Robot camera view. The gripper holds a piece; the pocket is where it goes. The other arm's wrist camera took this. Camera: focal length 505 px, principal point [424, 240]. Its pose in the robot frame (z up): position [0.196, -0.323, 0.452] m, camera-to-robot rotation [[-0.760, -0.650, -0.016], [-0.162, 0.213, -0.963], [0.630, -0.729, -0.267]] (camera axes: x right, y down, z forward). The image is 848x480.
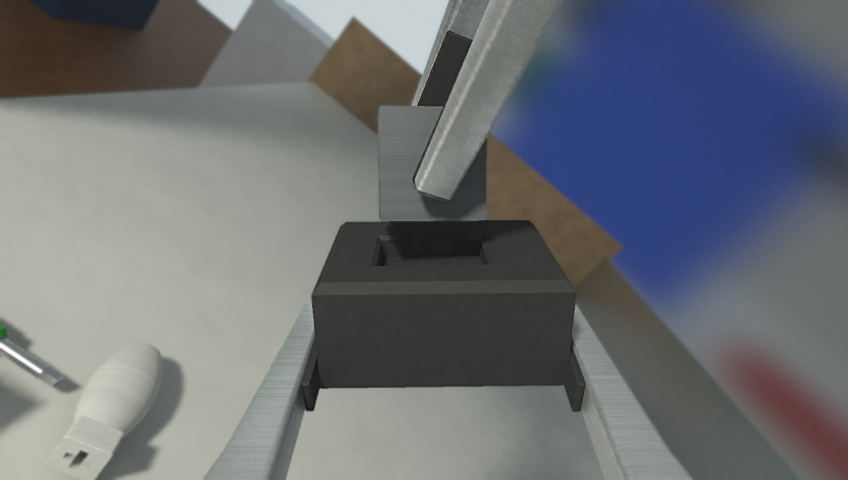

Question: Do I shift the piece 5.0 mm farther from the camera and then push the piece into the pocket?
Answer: Not yet. That move goes the wrong way. Tilt the piece's back end 15 degrees closer to the camera, pivoting on its leading end. Turn it 6 degrees clockwise, as seen from its back end. Shift the piece 5.0 mm closer to the camera. Then push it straight in.

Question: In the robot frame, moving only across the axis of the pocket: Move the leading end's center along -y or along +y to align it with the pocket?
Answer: +y

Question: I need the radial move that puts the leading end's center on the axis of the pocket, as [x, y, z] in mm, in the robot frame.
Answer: [-1.4, 4.8, 0.1]

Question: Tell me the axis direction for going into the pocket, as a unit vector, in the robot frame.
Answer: [-0.62, -0.16, -0.77]

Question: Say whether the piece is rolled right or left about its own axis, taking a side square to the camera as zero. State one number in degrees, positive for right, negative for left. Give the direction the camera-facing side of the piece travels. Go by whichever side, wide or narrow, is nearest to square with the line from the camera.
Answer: 7

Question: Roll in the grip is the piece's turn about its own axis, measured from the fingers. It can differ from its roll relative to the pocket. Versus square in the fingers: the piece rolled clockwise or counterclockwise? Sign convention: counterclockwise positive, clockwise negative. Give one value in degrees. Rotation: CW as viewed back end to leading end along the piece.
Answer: -1
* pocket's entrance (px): [431, 249]
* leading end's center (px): [429, 220]
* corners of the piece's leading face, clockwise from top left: [378, 218], [471, 217], [486, 221], [380, 222]
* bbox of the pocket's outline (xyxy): [375, 235, 489, 264]
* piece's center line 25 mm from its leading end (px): [429, 114]
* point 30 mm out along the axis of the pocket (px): [431, 119]
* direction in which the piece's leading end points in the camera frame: [0.00, 0.99, 0.11]
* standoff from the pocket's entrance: 5.5 mm
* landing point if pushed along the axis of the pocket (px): [429, 241]
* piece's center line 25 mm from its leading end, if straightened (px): [429, 114]
